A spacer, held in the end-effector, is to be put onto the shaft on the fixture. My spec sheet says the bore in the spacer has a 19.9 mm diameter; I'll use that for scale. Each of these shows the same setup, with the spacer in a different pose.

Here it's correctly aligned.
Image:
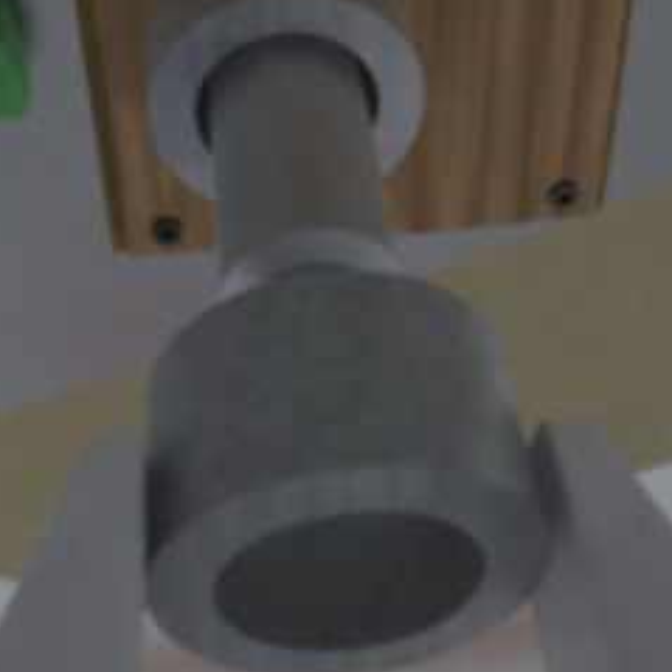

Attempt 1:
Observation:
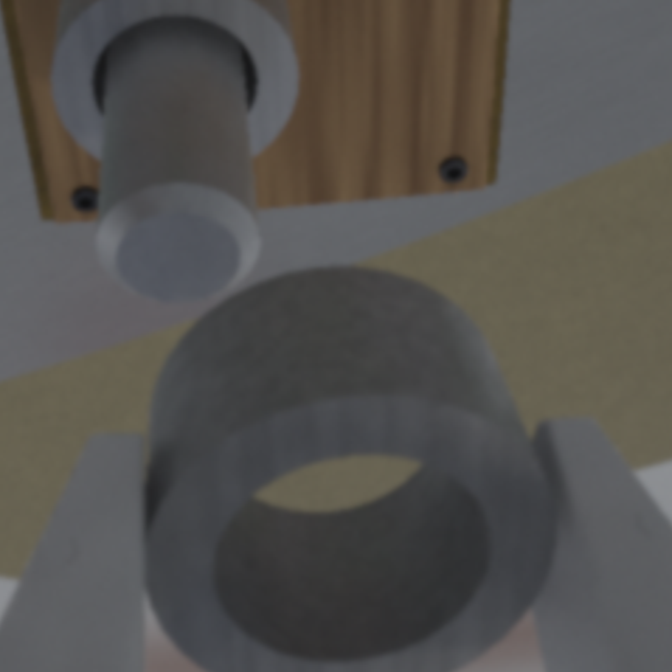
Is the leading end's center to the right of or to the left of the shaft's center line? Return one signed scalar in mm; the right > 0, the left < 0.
12.4
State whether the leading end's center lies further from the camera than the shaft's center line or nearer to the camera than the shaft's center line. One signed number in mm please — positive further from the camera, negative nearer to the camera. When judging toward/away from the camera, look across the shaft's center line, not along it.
-3.6
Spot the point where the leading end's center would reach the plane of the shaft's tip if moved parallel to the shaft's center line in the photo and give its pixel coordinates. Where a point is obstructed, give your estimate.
(301, 222)

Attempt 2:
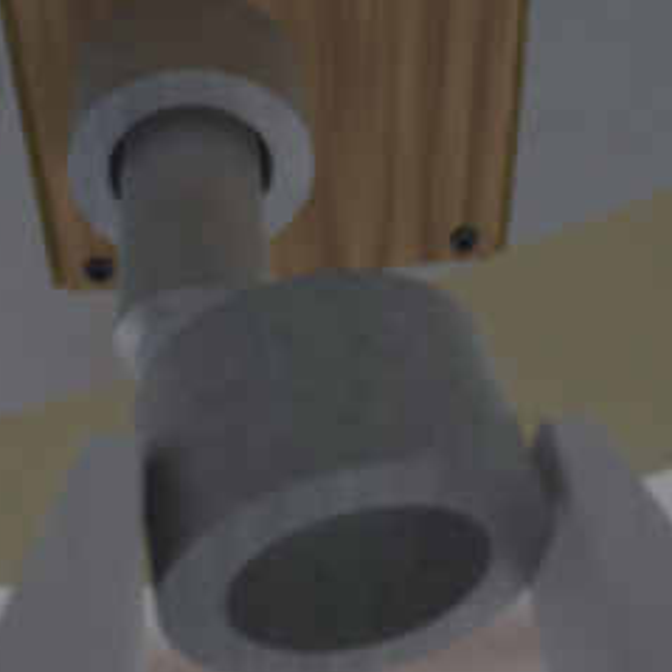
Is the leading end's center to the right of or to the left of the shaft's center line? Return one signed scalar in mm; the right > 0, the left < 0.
10.0
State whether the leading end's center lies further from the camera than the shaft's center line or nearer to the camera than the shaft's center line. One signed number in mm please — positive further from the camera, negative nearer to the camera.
-14.7
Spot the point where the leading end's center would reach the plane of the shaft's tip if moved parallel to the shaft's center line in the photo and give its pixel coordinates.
(292, 244)

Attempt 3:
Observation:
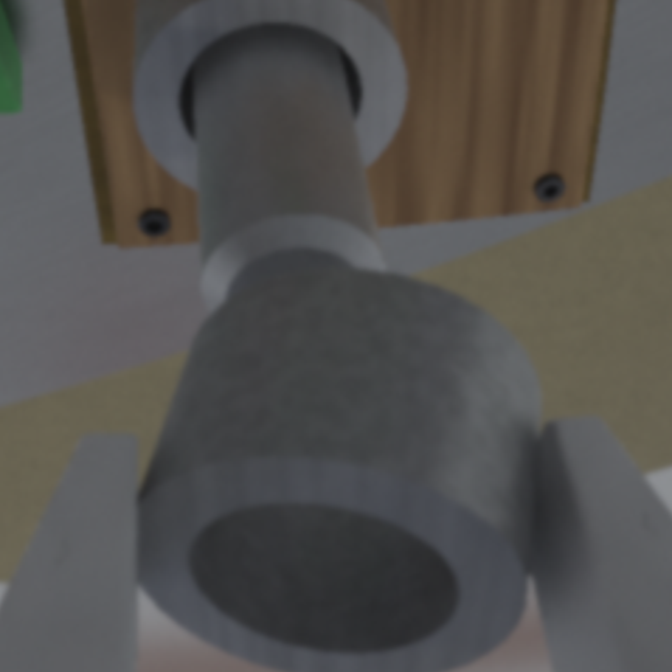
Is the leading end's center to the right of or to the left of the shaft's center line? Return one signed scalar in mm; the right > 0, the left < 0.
4.4
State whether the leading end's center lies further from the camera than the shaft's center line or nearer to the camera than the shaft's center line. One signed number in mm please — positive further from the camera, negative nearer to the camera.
1.2
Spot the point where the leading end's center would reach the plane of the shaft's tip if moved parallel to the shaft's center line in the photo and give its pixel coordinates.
(346, 301)
